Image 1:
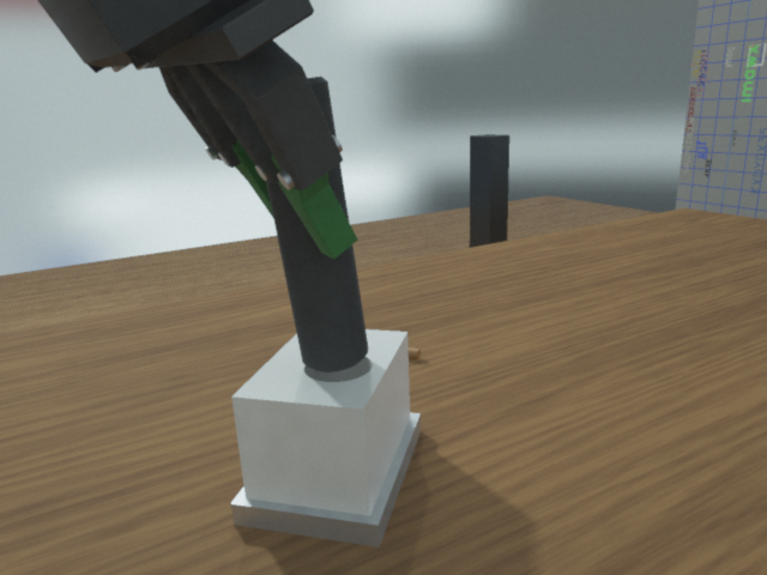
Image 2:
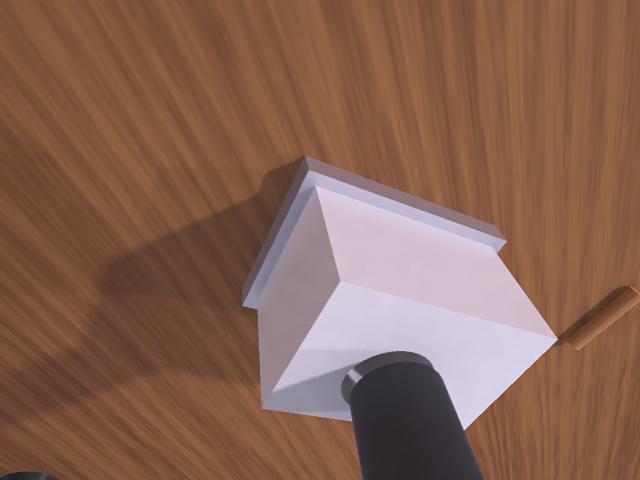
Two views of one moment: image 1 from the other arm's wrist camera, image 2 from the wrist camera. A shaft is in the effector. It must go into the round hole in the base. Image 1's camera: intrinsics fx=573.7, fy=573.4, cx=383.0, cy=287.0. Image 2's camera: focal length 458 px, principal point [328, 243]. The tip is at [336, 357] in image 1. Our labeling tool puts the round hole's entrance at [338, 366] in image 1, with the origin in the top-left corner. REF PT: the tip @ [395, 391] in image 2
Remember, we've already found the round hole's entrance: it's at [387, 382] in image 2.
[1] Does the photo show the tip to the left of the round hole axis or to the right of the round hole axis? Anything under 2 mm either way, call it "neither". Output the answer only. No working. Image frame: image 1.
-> neither

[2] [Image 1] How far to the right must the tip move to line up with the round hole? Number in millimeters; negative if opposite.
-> 1

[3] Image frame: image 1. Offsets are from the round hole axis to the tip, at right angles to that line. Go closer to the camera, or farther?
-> Closer.

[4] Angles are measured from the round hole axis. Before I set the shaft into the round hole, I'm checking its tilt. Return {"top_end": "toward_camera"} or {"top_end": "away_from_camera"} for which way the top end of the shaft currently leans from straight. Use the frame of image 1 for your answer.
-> {"top_end": "toward_camera"}

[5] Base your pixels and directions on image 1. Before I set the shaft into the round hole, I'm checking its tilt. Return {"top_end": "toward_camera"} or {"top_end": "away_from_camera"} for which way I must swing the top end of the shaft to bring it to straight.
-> {"top_end": "away_from_camera"}
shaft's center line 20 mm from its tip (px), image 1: [326, 303]
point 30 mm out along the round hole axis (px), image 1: [332, 280]
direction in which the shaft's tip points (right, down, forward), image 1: [0.13, 0.93, 0.36]
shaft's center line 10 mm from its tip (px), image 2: [406, 427]
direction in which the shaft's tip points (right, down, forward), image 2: [-0.11, -0.52, 0.85]
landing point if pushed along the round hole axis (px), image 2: [392, 381]
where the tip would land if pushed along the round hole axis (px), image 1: [336, 365]
